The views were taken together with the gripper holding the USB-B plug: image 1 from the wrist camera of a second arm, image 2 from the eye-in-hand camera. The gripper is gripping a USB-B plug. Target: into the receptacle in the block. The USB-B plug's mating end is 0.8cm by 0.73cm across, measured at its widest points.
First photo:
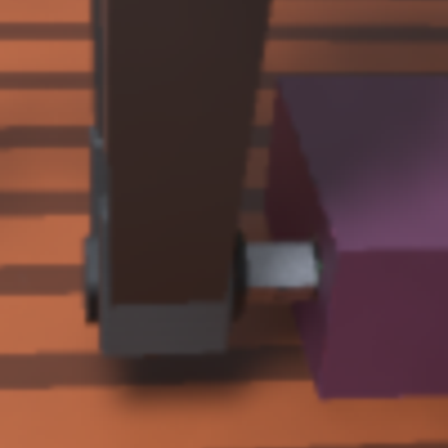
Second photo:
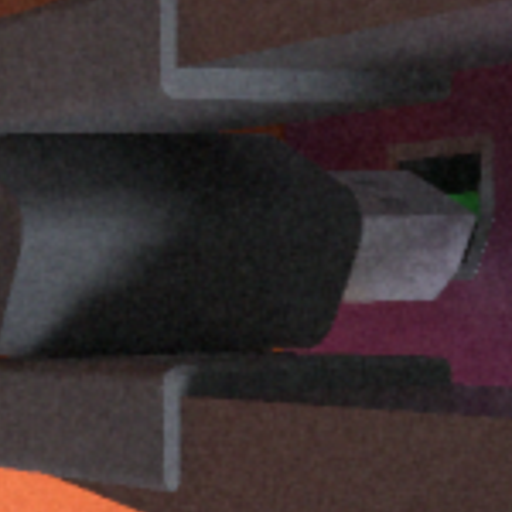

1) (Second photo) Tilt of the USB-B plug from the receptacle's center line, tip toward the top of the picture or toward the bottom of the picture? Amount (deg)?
1° up
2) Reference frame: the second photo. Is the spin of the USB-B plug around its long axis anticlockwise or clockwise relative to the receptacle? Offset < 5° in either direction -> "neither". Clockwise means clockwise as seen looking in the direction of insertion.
Clockwise
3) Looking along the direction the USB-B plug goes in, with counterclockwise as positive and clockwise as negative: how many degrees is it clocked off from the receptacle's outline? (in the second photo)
-27°
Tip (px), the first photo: (311, 274)
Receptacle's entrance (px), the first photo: (314, 267)
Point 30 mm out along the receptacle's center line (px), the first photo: (139, 270)
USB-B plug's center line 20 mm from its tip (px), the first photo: (194, 277)
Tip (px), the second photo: (428, 237)
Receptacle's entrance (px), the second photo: (438, 209)
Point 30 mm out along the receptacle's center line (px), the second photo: (82, 208)
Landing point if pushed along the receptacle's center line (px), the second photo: (438, 237)
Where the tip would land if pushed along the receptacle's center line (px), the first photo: (316, 273)
